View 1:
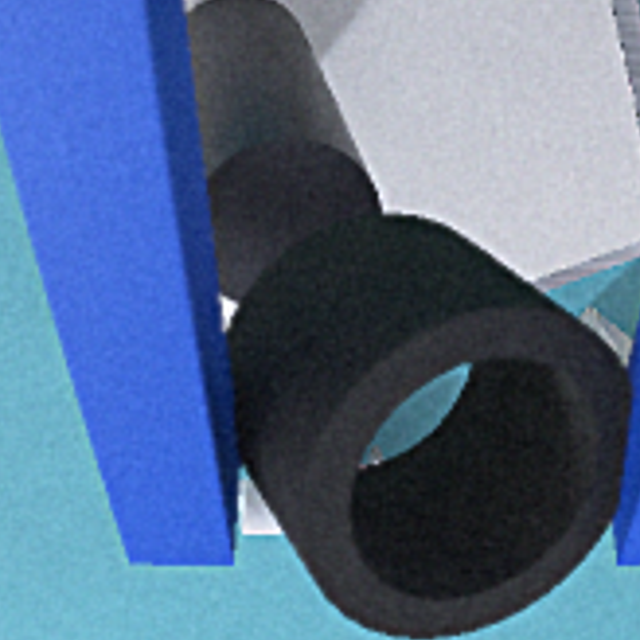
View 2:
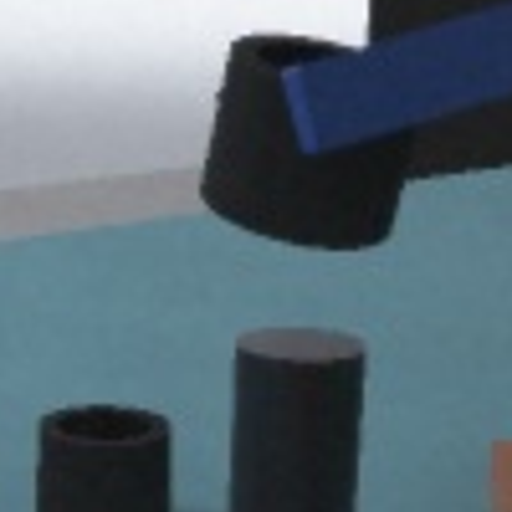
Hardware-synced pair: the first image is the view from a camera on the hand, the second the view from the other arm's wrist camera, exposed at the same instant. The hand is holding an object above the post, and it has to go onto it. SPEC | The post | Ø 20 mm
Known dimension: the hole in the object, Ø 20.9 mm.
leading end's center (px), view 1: (368, 364)
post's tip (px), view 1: (286, 228)
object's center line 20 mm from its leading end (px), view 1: (469, 474)
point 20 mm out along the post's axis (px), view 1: (315, 332)
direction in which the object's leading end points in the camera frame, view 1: [-0.38, -0.48, 0.79]
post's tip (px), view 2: (300, 343)
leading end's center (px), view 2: (295, 210)
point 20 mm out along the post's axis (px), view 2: (307, 212)
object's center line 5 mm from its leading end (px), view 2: (302, 178)
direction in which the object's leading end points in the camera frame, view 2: [-0.19, 0.86, 0.48]
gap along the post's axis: 21.1 mm
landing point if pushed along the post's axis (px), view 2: (287, 351)
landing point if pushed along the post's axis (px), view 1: (330, 252)
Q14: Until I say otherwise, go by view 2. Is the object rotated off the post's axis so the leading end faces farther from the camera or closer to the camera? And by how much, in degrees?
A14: farther, 9°
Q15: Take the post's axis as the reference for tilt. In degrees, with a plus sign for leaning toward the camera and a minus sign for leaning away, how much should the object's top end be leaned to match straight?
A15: -9°
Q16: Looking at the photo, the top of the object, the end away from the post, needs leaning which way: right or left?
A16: left
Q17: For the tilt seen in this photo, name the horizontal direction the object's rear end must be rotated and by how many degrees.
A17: Left, 10°
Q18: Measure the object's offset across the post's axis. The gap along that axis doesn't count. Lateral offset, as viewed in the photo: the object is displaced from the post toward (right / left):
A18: Left
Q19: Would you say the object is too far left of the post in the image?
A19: Yes
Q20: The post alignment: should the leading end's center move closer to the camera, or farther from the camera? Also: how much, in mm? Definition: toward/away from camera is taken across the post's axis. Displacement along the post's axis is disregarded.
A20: farther, 5.2 mm
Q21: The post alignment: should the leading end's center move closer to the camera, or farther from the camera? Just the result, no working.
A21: farther
